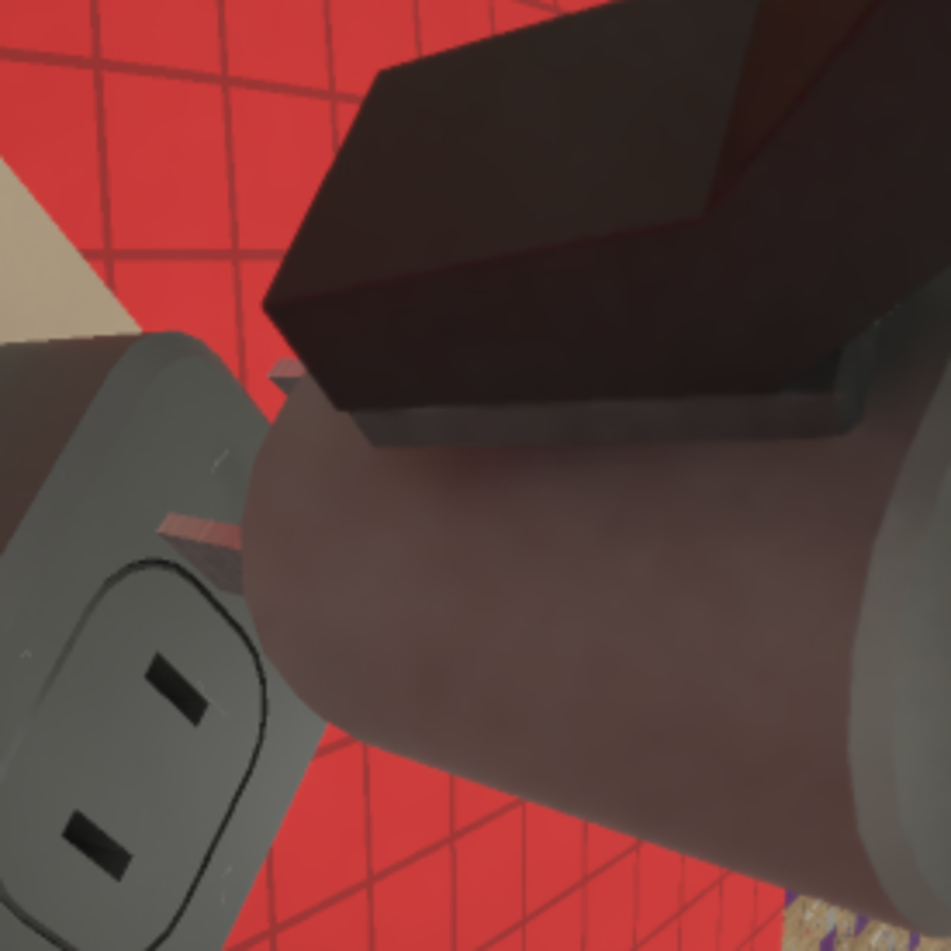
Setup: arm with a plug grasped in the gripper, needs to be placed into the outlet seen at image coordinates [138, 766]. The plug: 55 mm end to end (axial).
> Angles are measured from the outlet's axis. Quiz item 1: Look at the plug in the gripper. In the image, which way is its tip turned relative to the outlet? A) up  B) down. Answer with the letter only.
A
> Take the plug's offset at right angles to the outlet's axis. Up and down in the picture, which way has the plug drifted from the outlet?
Up
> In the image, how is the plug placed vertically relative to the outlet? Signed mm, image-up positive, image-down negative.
+20.3 mm
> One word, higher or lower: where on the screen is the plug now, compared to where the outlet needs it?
higher
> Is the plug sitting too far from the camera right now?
No
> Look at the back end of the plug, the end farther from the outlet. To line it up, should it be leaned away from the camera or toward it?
Away
